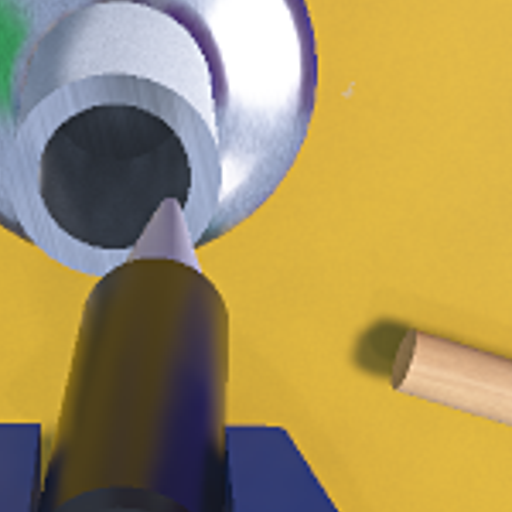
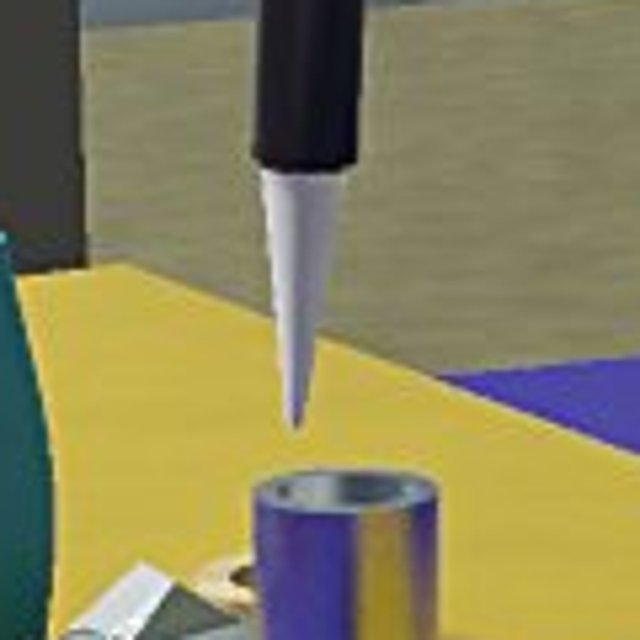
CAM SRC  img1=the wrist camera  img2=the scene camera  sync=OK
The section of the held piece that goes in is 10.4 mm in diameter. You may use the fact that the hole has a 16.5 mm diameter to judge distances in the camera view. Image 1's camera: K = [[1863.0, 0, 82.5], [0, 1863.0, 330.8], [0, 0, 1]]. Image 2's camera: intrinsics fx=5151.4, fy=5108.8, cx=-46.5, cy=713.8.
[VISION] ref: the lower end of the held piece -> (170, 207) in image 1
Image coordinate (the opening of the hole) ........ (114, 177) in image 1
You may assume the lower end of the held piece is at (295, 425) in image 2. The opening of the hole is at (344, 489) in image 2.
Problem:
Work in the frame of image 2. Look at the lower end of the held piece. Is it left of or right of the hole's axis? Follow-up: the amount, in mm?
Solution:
Left, 6 mm
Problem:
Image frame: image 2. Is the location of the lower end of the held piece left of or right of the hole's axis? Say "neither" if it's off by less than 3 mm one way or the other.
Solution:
Left
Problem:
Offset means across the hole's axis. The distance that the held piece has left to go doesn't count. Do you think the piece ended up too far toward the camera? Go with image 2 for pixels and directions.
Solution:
Yes
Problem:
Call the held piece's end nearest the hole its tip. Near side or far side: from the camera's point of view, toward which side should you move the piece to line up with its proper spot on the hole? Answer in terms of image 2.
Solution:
Far side
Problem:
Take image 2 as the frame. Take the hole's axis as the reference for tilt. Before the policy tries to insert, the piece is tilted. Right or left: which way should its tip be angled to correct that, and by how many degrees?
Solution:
Right, 3 degrees
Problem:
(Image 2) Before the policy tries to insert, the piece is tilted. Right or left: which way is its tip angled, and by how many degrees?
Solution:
Left, 3 degrees
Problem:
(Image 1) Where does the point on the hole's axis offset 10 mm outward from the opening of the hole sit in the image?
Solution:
(113, 208)
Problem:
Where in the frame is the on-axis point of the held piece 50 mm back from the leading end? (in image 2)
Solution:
(310, 20)
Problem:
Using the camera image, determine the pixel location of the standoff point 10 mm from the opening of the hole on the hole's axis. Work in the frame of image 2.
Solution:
(343, 410)
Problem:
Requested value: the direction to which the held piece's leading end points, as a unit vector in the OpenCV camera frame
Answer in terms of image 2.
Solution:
[-0.02, 0.96, 0.29]
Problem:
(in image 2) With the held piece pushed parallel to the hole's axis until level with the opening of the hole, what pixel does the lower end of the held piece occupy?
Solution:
(297, 492)
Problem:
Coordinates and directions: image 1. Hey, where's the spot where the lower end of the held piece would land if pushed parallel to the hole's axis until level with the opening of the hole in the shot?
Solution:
(169, 181)
